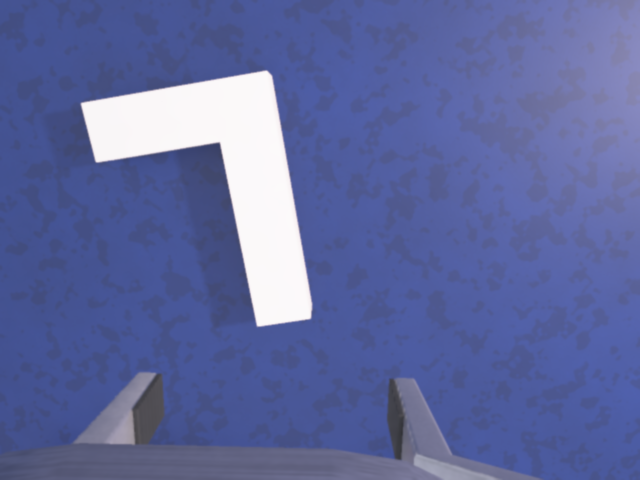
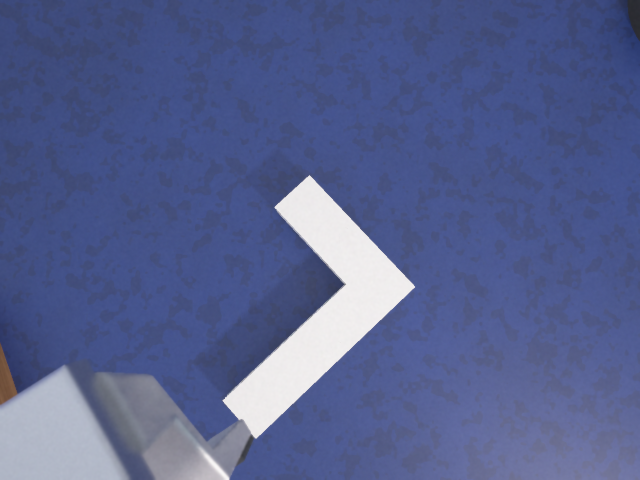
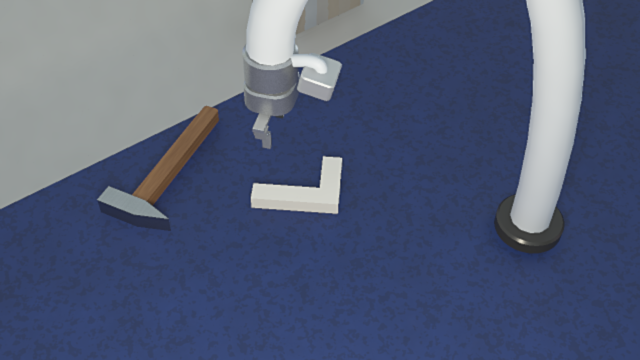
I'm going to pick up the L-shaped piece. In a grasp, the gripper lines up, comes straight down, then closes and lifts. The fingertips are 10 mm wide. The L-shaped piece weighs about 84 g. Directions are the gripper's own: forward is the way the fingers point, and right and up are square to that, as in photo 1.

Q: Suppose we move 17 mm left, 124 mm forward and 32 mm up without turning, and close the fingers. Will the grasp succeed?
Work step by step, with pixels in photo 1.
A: Open fingertips: [212, 183] and [320, 185]
Their height above the table: 30 mm
Way in: clear.
Between the pads: nothing. They close 10 mm short of it.
Answer: No
